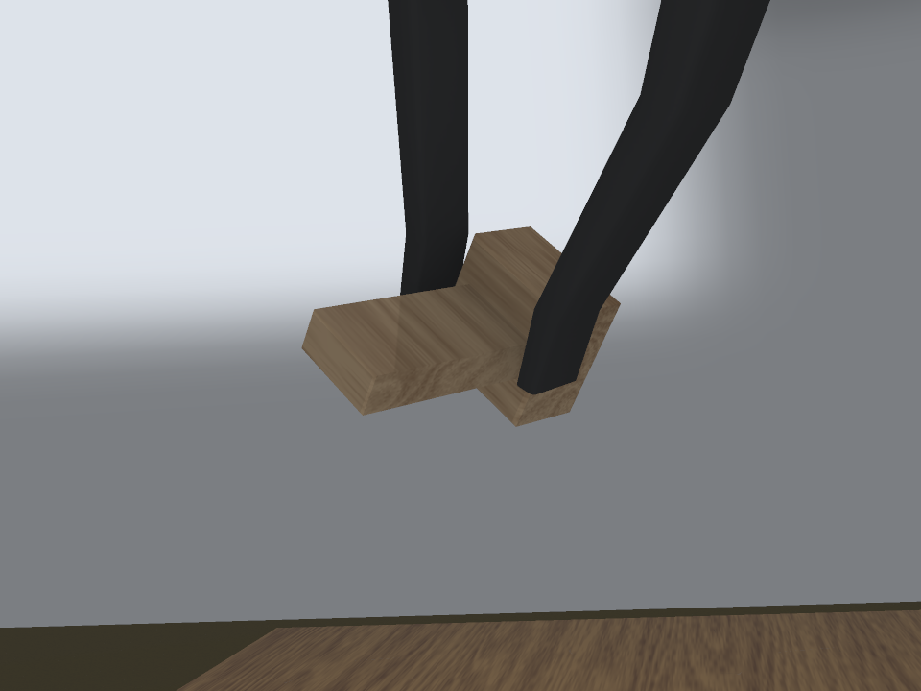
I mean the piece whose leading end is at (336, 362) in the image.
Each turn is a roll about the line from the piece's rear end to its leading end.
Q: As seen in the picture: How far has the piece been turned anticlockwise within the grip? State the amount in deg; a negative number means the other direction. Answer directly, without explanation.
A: -10
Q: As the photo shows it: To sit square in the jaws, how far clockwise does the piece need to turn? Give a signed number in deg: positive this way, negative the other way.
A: -10
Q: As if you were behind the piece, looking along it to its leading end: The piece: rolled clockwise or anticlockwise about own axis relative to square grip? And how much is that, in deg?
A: 10 deg anticlockwise
